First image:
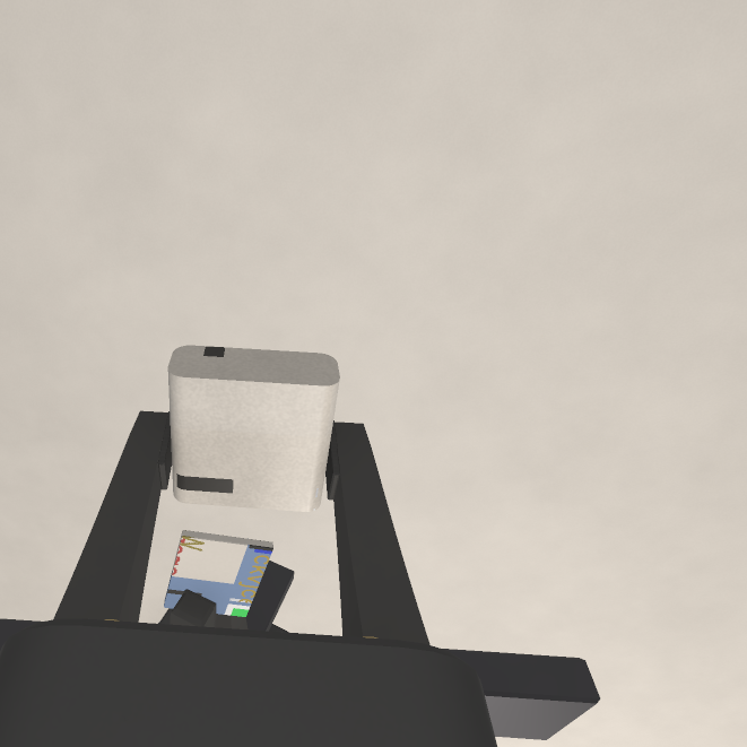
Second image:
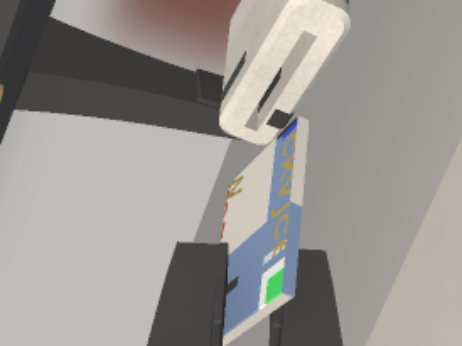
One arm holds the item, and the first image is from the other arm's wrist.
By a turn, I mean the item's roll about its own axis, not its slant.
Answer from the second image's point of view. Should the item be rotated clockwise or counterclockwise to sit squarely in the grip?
counterclockwise
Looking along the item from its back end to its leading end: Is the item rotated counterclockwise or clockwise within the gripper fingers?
clockwise
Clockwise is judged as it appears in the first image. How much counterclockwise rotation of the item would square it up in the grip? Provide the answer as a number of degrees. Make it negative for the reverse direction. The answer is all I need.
-27
